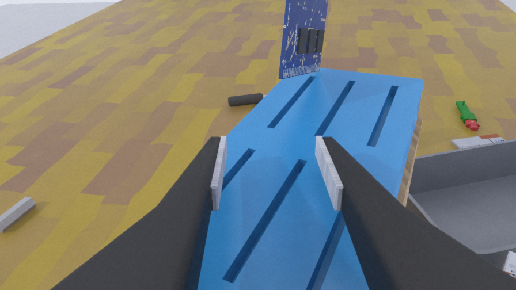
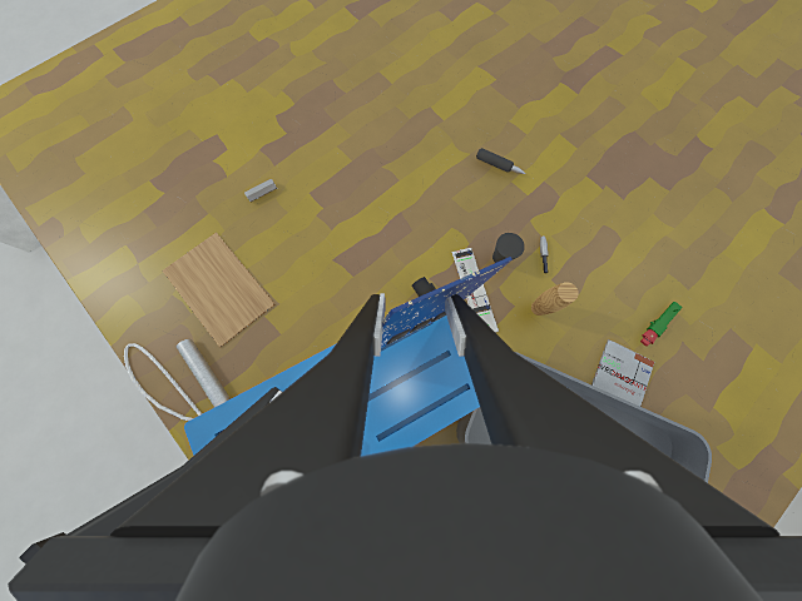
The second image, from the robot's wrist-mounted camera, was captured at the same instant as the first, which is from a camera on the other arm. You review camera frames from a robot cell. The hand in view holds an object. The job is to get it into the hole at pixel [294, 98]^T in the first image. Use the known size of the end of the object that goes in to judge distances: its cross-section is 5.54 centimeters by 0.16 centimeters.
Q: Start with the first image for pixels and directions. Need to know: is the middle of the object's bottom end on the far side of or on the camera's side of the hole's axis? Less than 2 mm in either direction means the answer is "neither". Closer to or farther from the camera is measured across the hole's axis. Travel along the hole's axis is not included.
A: far side

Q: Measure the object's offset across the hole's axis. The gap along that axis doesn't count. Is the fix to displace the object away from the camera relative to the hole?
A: No
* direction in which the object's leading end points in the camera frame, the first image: [-0.08, 0.96, 0.28]
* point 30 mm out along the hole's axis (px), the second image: (386, 336)
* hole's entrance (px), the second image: (388, 344)
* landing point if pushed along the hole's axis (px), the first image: (301, 92)
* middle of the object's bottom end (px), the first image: (301, 74)
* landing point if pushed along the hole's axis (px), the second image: (401, 338)

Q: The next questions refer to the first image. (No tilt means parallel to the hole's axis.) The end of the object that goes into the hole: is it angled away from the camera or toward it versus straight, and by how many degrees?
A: Toward the camera, 17°

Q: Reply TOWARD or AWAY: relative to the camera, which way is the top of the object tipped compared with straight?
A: AWAY
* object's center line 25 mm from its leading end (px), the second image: (417, 321)
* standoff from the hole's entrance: 9 mm
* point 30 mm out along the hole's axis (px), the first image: (293, 36)

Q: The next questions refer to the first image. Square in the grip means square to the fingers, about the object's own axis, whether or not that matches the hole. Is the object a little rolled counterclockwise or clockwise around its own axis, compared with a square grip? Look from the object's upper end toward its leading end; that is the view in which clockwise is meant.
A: counterclockwise
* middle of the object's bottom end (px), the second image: (401, 336)

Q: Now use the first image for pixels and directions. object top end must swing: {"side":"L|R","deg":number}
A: {"side":"L","deg":7}

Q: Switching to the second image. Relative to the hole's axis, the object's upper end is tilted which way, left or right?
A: right

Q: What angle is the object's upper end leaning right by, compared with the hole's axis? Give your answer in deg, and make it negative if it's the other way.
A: 16
